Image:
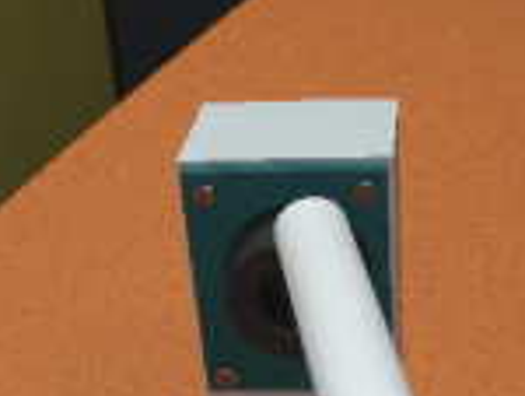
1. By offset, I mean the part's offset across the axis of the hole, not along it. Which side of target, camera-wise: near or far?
Near.

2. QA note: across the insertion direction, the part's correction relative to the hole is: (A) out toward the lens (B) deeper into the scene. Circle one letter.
B

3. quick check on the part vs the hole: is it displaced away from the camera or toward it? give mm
toward the camera, 25.0 mm

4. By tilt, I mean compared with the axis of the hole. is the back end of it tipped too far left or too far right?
right
